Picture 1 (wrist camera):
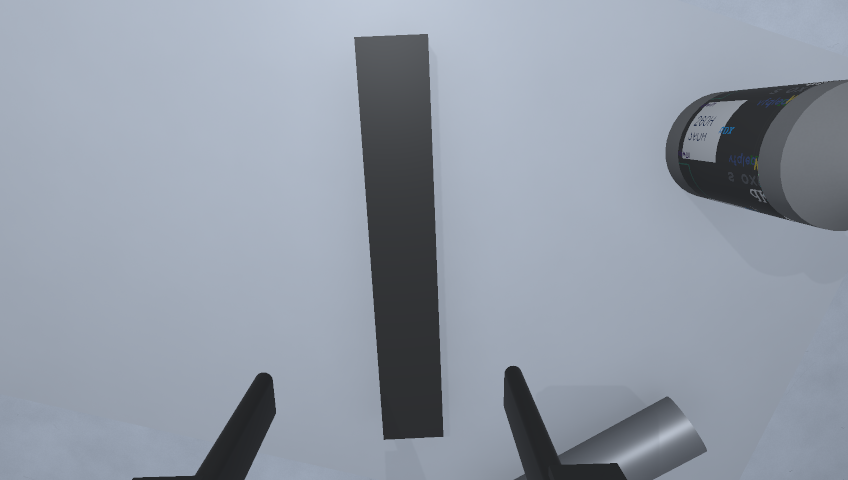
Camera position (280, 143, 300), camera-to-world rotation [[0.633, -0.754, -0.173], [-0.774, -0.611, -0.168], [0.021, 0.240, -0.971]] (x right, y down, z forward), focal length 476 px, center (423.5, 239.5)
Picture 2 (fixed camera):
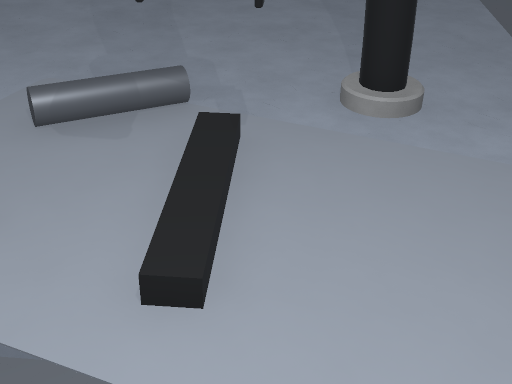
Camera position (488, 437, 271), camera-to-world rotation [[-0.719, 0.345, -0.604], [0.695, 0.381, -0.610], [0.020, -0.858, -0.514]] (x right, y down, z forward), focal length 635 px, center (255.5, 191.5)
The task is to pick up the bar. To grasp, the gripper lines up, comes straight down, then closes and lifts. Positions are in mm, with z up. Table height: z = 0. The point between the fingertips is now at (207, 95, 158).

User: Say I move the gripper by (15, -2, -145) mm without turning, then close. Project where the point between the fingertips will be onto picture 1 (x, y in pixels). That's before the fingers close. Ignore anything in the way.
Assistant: (418, 249)

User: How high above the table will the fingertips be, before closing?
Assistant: 13 mm

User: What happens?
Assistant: It's held firmly, and lifts cleanly.

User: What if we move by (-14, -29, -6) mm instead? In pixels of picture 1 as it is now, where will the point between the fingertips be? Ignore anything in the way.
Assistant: (429, 452)

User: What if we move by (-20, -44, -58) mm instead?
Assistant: (442, 405)
